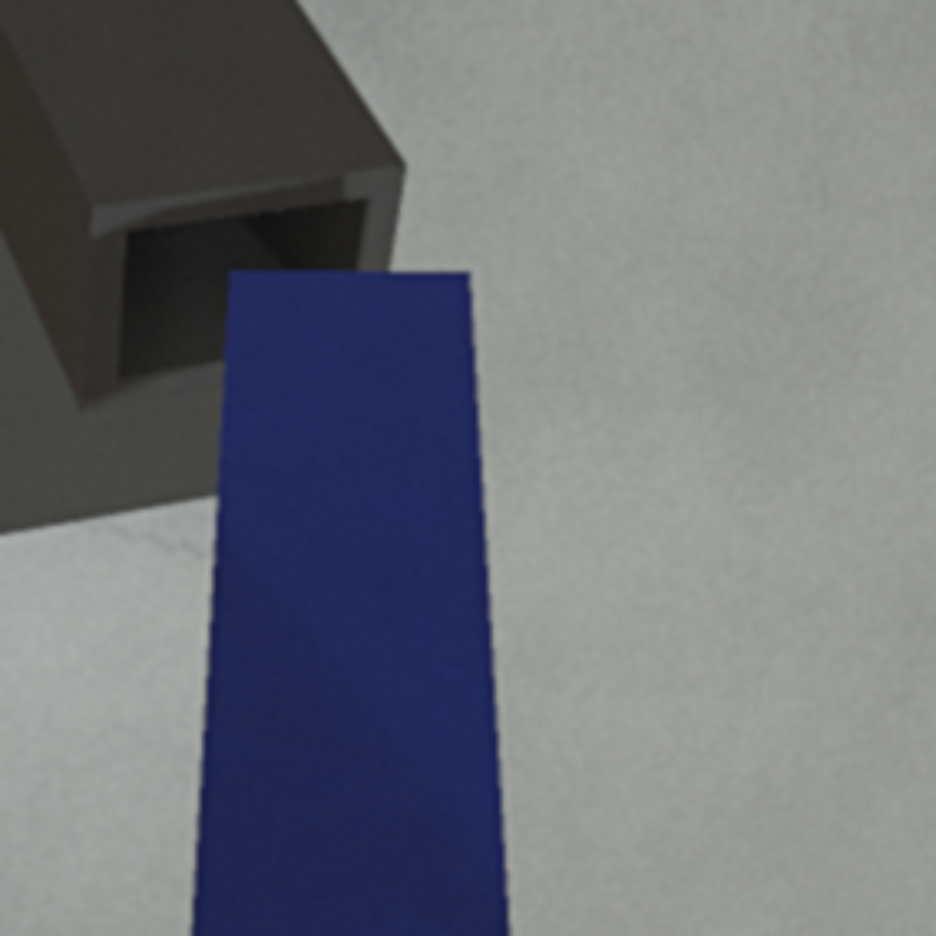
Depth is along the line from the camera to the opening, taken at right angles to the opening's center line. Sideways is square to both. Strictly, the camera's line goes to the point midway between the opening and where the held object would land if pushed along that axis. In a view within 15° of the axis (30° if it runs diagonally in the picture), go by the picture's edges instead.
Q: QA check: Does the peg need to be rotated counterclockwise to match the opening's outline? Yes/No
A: No
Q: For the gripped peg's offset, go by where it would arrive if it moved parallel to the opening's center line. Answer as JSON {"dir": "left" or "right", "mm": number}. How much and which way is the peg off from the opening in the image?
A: {"dir": "right", "mm": 3}
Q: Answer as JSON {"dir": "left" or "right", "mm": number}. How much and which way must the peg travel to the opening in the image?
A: {"dir": "left", "mm": 3}
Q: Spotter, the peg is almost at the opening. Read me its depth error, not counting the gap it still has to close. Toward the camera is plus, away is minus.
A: +2 mm
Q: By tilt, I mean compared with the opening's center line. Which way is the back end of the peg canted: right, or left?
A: It's canted left.
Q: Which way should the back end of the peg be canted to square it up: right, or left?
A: It should be canted right.
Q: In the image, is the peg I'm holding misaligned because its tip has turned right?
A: Yes
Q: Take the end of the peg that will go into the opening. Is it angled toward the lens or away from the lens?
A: Away from the lens
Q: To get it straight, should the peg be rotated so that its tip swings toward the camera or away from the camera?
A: Toward the camera
